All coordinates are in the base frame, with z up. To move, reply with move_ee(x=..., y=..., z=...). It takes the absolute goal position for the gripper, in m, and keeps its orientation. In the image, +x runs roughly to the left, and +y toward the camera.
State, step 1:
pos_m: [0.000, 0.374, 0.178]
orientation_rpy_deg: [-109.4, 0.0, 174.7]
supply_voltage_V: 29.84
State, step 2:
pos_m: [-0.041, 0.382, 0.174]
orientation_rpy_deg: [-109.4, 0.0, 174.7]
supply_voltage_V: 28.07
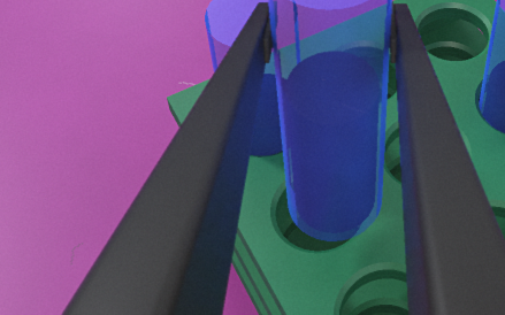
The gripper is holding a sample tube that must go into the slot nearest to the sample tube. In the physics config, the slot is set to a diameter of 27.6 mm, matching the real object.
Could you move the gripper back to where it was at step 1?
move_ee(x=0.000, y=0.374, z=0.178)
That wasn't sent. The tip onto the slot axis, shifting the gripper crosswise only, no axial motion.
move_ee(x=-0.037, y=0.373, z=0.174)
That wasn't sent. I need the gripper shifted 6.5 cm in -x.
move_ee(x=-0.106, y=0.382, z=0.174)
